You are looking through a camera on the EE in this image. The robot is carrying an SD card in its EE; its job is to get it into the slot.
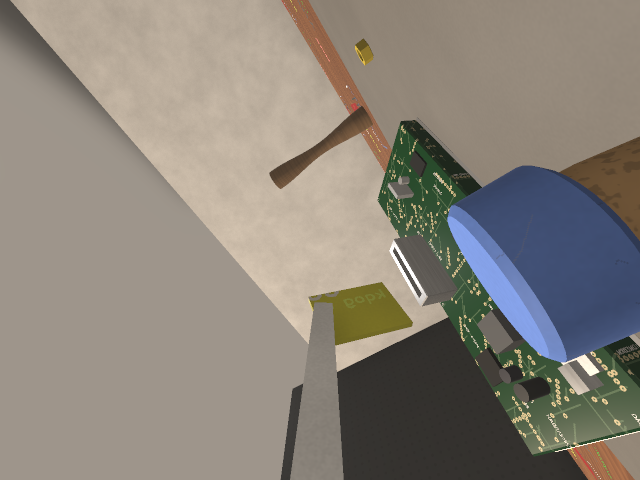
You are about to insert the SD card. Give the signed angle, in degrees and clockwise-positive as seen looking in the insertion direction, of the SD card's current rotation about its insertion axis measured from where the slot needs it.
-18°
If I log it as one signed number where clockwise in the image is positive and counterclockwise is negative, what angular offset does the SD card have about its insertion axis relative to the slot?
-18°
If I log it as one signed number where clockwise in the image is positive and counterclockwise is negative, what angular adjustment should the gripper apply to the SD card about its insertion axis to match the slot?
18°
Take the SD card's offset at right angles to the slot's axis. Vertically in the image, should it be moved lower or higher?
Higher
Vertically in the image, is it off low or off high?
Low
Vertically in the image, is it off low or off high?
Low
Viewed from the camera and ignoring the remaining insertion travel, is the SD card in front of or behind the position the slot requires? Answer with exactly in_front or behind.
in_front
